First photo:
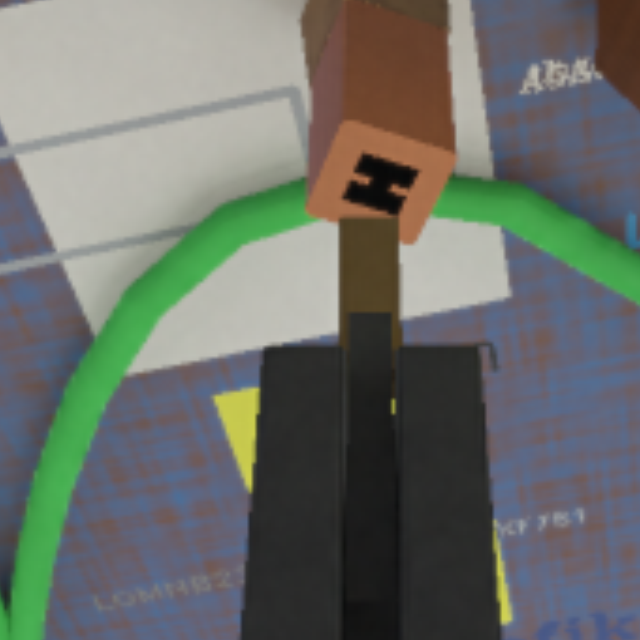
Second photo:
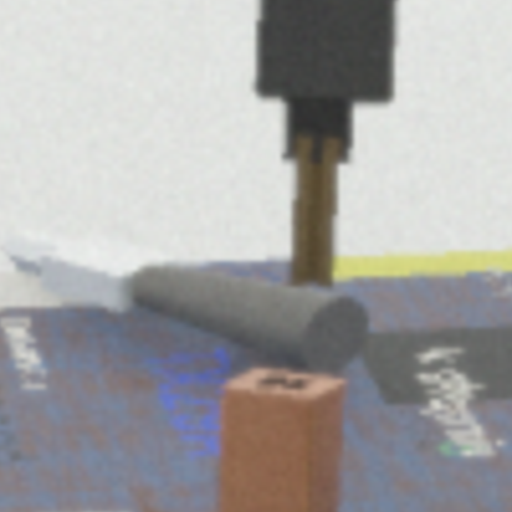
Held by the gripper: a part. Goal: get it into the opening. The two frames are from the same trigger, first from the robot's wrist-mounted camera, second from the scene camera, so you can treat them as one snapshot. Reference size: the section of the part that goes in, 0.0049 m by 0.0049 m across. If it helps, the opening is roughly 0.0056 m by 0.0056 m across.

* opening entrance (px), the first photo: (380, 184)
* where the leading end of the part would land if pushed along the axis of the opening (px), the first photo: (369, 161)
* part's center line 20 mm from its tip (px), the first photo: (370, 405)
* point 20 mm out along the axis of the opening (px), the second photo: (291, 206)
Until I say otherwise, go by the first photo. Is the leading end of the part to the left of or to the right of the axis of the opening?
left
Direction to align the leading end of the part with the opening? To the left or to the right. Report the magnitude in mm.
1.0 mm right
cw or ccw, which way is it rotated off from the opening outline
ccw
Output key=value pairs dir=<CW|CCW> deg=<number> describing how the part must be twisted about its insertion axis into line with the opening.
dir=CW deg=20.5
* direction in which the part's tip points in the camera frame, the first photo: [-0.01, -0.72, 0.69]
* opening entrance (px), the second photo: (283, 383)
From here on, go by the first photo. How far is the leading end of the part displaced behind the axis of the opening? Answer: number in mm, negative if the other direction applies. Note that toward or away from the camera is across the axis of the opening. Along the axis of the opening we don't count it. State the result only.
-2.6
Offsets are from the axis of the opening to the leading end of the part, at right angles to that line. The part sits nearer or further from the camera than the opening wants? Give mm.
Nearer, 2.6 mm.
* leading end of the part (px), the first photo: (369, 239)
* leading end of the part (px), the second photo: (311, 283)
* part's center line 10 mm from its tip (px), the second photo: (315, 194)
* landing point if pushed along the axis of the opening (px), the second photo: (306, 382)
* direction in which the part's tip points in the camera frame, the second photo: [-0.05, 0.96, 0.29]
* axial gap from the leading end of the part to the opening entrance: 11.3 mm
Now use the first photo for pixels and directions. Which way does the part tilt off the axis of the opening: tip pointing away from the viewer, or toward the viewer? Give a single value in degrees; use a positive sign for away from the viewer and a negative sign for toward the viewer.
-0.1
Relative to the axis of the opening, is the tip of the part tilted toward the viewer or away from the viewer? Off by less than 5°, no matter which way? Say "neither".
neither
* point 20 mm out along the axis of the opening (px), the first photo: (381, 331)
